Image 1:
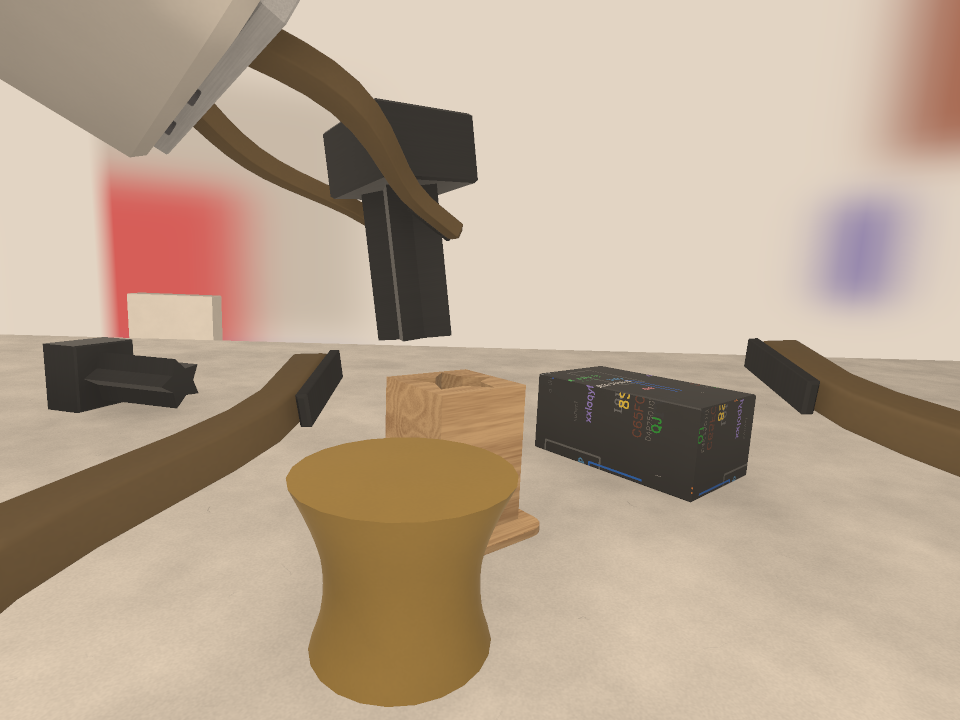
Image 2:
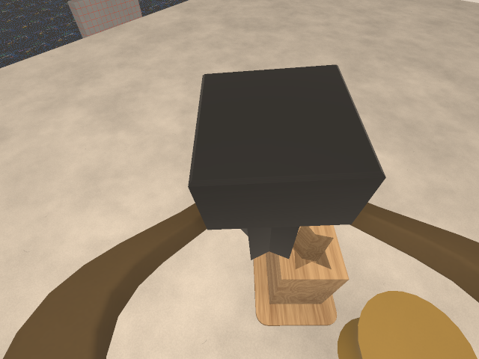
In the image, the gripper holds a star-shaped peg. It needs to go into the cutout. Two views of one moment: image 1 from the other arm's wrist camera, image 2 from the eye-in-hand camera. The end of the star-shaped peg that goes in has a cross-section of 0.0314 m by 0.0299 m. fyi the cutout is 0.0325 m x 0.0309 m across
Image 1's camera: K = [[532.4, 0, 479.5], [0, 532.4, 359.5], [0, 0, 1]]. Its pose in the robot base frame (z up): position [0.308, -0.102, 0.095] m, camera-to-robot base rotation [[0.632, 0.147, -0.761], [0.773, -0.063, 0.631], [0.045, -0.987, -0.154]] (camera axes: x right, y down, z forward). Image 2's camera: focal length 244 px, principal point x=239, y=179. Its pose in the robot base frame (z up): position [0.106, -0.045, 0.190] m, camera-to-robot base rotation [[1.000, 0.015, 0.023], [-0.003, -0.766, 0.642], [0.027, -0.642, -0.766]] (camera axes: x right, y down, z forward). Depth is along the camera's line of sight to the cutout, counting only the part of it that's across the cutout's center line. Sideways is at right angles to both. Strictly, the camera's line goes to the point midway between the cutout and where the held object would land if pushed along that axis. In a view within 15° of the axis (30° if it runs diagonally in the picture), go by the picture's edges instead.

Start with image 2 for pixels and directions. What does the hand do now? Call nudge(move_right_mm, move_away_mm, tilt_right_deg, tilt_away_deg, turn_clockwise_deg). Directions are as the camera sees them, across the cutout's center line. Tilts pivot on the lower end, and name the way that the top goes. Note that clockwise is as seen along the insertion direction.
nudge(22.8, 11.9, 3, 7, 0)
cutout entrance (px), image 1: x=455, y=380
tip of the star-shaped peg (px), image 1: x=418, y=336
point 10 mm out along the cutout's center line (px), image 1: x=456, y=354
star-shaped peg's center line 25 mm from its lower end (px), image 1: x=412, y=275
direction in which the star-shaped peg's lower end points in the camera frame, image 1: [0.09, 0.99, 0.14]
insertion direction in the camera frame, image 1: [-0.04, 0.99, 0.15]
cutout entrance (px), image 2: x=308, y=245
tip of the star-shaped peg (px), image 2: x=267, y=234
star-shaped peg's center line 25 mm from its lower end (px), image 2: x=269, y=214
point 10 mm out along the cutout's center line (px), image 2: x=313, y=238
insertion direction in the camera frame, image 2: [-0.03, 0.64, 0.77]
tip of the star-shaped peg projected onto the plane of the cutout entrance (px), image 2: x=265, y=245
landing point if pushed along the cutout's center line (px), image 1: x=418, y=369
